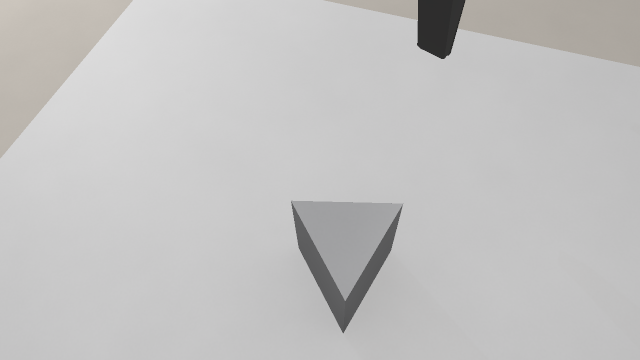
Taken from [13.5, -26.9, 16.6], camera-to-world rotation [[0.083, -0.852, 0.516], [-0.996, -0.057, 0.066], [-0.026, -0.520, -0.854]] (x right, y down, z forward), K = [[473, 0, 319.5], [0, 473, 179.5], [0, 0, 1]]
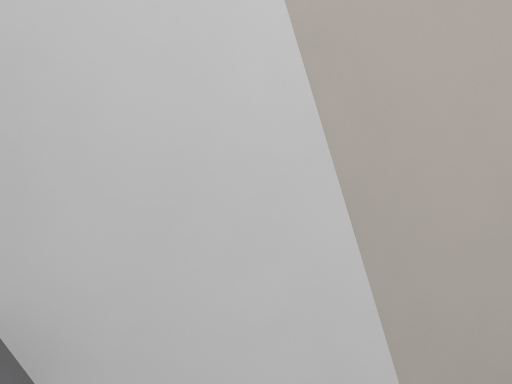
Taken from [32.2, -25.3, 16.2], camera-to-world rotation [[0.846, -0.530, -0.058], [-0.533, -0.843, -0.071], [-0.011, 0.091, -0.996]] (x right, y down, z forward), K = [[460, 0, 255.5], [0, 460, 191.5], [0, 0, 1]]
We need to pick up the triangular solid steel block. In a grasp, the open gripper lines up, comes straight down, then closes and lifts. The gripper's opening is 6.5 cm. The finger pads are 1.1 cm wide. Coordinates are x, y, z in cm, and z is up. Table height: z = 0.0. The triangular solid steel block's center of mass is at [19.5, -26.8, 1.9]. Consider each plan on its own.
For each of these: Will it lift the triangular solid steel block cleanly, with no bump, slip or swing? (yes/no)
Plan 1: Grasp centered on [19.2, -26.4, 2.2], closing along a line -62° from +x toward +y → yes
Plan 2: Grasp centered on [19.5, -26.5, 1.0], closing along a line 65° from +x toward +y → yes
